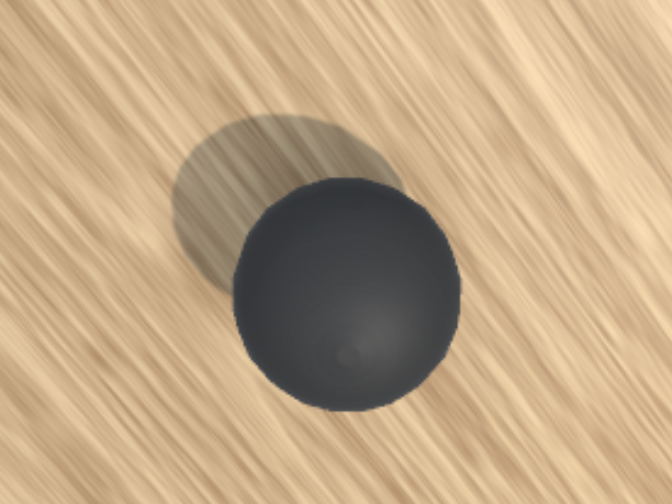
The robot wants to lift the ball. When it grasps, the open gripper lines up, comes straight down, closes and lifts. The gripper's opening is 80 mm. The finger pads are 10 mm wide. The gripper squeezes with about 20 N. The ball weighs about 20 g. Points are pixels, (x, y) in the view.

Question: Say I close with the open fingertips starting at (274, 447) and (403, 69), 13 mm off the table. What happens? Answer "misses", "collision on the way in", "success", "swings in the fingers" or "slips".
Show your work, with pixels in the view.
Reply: Way in: clear.
The fingers overlap it by 27 mm from their tips.
Width at the pads: 39 mm
Once gripped, the pads press on it head-on.
Weight: about 20 g
Center of mass: (346, 291), 2 mm horizontally from the middle of where it's gripped
The pads can hold that.
Answer: success
